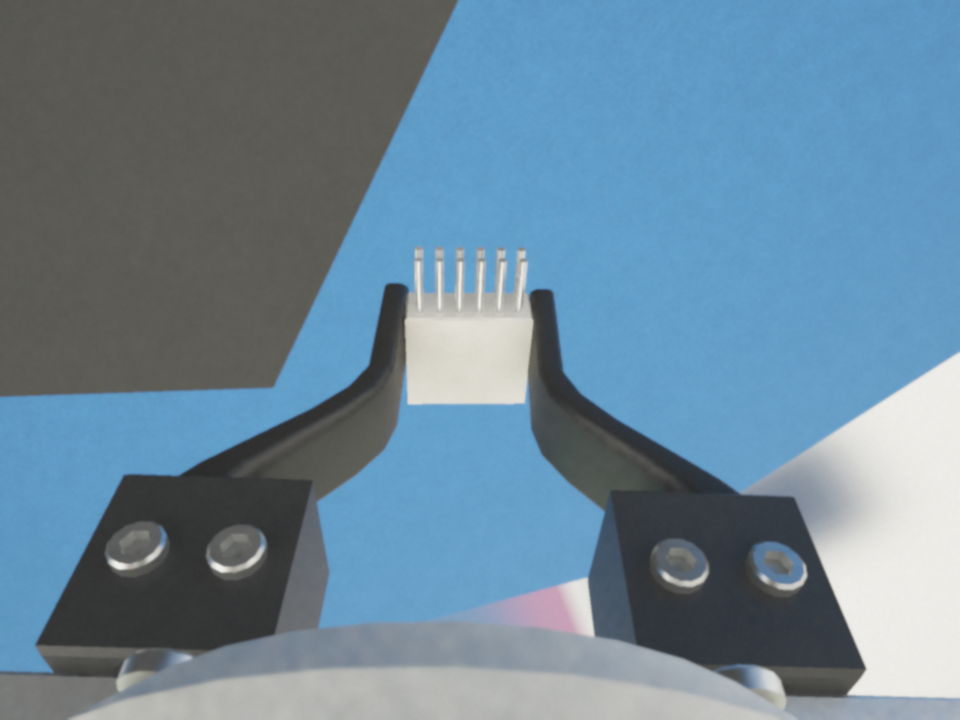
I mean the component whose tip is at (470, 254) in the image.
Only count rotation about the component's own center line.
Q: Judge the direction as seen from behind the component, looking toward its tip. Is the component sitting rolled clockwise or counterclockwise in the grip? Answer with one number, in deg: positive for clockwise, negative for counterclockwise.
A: +3

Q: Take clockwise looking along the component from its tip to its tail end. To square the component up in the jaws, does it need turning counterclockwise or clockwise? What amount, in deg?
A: Clockwise, 3°

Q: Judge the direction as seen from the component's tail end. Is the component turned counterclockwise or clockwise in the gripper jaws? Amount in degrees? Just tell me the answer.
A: Clockwise, 3°

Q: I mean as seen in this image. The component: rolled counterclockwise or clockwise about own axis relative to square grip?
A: Counterclockwise
